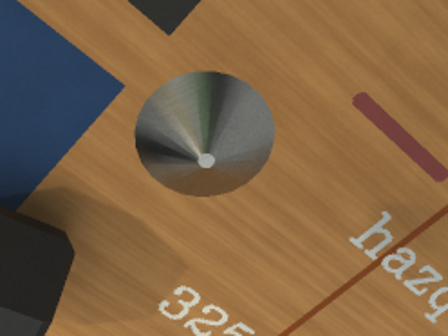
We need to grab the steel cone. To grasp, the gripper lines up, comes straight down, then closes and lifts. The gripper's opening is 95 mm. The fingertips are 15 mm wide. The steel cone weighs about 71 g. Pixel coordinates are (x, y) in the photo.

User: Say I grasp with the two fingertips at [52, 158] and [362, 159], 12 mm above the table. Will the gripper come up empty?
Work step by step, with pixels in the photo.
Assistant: Way in: clear.
The fingers overlap it by 3 mm from their tips.
They meet a corner or a slope.
That's too steep for friction to hold.
Answer: Yes
